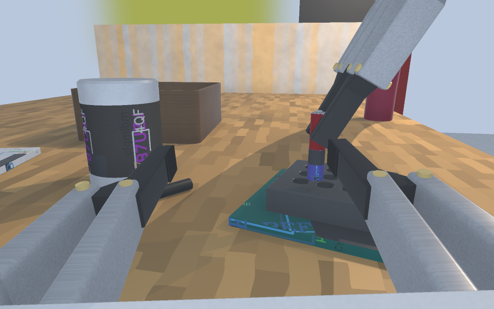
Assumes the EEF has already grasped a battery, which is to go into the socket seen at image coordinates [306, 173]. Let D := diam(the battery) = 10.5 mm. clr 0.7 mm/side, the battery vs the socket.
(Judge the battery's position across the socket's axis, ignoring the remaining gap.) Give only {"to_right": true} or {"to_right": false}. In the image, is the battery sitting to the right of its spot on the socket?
{"to_right": true}

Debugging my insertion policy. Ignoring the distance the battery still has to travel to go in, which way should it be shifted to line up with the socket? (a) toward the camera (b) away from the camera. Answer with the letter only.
b
